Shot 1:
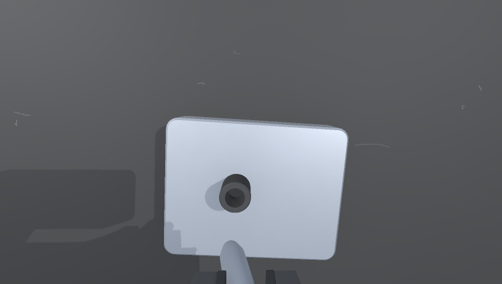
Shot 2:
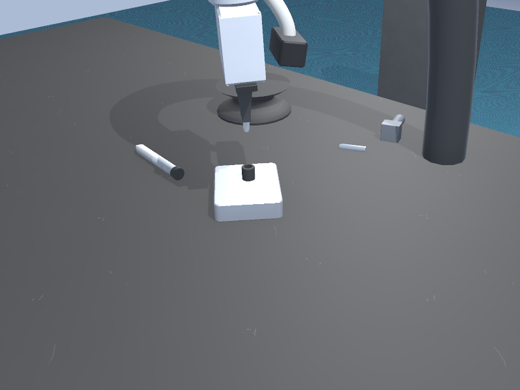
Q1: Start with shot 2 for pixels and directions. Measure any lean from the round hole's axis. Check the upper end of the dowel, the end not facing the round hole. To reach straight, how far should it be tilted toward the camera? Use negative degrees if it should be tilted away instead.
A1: -11°

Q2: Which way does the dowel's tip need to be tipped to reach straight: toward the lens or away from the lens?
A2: Toward the lens, by 11°.
